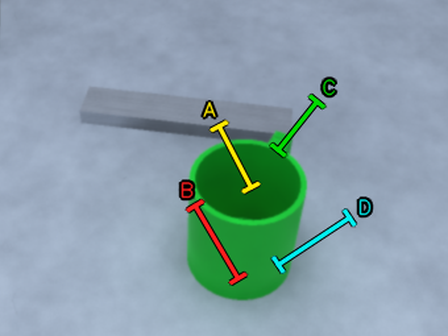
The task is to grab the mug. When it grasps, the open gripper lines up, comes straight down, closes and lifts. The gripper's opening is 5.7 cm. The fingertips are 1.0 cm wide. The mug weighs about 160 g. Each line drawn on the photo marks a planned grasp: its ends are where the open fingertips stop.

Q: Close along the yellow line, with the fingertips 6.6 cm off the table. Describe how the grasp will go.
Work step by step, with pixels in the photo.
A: Open fingertips: (219, 126) and (251, 187)
Way in: clear.
The fingers overlap it by 0.9 cm from their tips.
Width at the pads: 0.5 cm
Once gripped, the pads press on it about 5° from head-on.
Weight: about 160 g
Center of mass: (246, 219), 2.8 cm horizontally from the middle of where it's gripped
The pads can hold that.
Answer: It's held firmly, and lifts cleanly.
